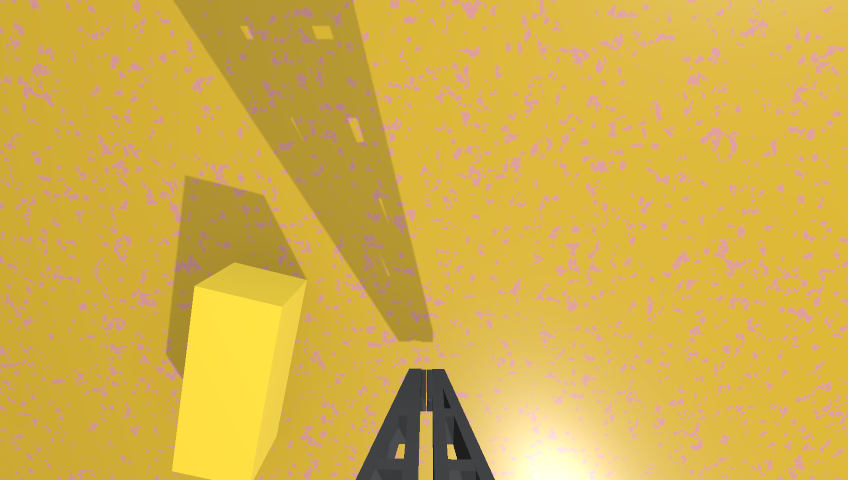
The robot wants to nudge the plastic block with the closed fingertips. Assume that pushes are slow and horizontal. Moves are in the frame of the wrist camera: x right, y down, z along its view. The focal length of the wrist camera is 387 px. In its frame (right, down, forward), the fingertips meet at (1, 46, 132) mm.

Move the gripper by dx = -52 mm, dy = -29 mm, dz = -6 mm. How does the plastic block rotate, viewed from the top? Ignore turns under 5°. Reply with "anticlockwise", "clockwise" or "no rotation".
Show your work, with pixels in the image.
The push goes from (426, 374) to (266, 292).
In the image, it goes mostly left.
The center of mass is at (241, 372). Projected to the push's height, it's at (246, 366).
The push's line passes above the center of mass.
Pushing left, above the center of mass, turns it counterclockwise.
Answer: anticlockwise
